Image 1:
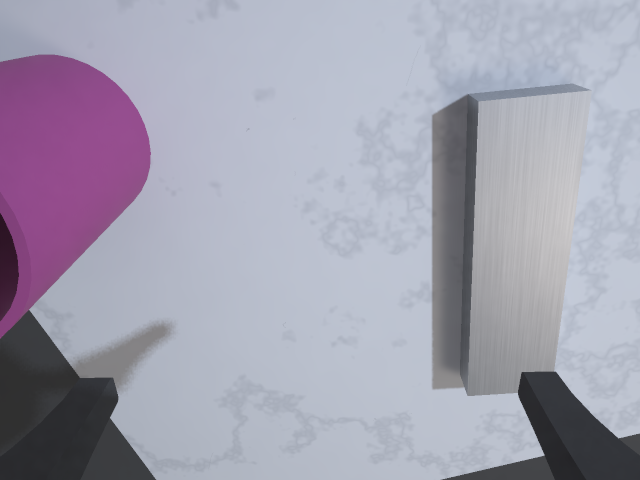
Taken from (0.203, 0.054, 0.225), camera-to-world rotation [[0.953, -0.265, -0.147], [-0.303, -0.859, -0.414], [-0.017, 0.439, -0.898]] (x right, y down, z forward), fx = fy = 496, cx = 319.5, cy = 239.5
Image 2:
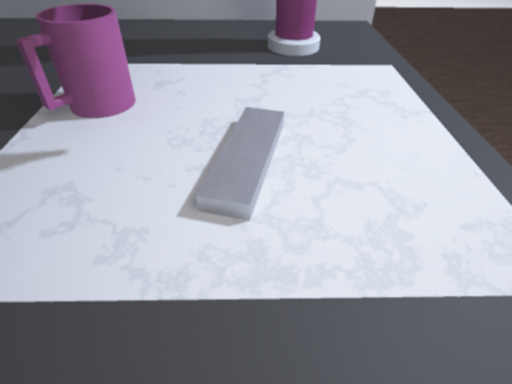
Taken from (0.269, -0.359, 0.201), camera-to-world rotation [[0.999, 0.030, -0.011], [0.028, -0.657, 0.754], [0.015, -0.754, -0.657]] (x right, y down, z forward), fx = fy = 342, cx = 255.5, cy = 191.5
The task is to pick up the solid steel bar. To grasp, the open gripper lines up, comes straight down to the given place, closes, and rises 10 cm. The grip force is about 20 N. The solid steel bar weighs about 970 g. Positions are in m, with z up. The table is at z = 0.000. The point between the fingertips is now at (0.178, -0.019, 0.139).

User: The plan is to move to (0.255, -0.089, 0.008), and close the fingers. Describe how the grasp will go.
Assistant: It's held firmly, and lifts cleanly.

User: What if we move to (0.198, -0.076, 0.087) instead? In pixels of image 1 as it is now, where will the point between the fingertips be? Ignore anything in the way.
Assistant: (420, 386)
